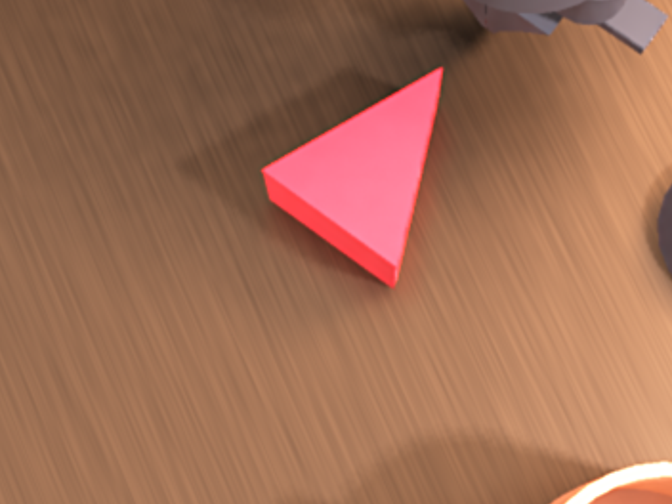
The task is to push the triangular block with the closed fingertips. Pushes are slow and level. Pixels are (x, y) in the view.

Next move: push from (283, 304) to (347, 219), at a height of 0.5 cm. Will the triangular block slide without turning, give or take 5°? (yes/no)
yes
